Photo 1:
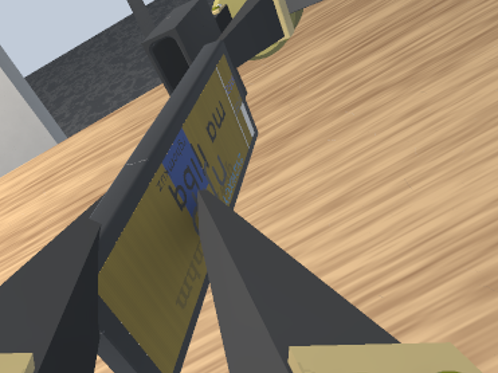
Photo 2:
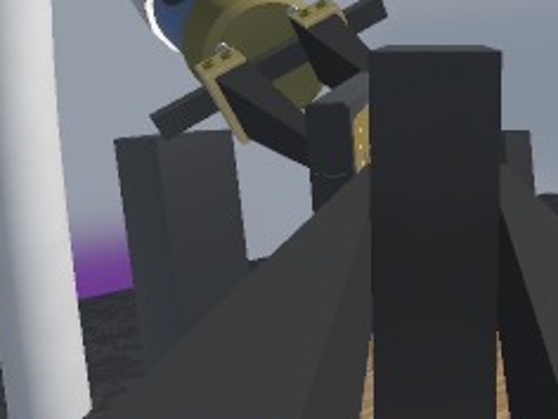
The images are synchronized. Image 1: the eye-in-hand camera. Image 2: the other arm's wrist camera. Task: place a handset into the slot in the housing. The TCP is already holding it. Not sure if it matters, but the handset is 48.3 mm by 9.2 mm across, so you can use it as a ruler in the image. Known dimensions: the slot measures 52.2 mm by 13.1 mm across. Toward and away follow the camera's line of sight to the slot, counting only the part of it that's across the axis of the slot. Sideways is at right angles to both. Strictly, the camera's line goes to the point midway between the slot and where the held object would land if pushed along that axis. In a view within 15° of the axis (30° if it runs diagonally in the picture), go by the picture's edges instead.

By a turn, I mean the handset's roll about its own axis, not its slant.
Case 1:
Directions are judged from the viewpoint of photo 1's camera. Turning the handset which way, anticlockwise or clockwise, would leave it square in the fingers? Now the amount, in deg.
27° clockwise
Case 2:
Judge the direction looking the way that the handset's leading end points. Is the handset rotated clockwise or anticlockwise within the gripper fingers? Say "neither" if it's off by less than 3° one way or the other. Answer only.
Anticlockwise
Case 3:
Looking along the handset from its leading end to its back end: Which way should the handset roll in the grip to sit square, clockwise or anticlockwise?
Anticlockwise
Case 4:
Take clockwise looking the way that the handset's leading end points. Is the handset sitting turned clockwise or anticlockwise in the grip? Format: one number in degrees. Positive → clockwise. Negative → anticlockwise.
-27
